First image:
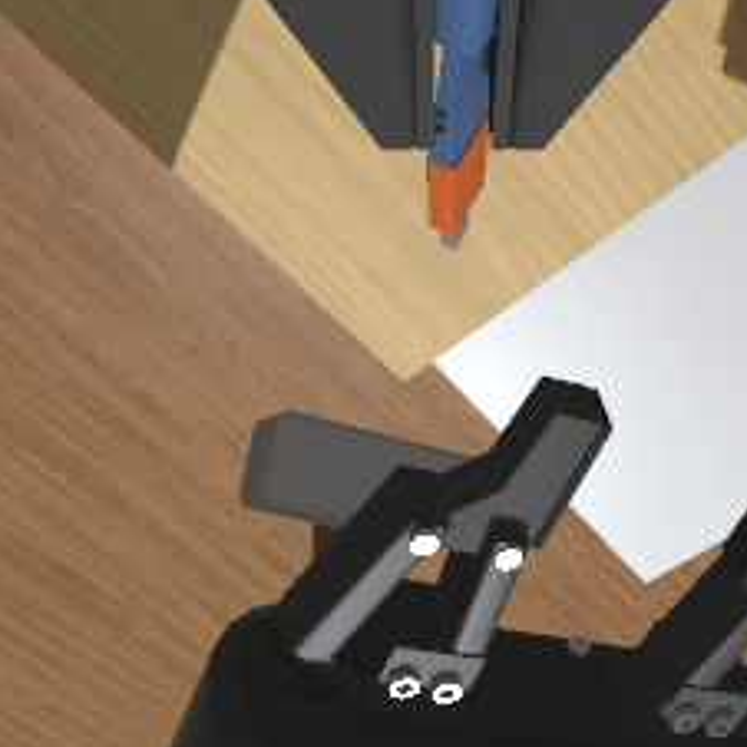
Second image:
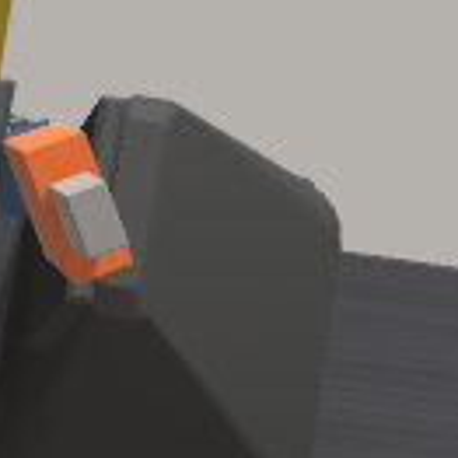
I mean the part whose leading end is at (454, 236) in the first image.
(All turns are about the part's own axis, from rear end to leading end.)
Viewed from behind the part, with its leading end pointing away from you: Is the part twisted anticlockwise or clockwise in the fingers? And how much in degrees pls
Clockwise, 30 degrees
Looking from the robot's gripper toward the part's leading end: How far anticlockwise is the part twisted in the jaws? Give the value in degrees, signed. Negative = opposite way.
-30
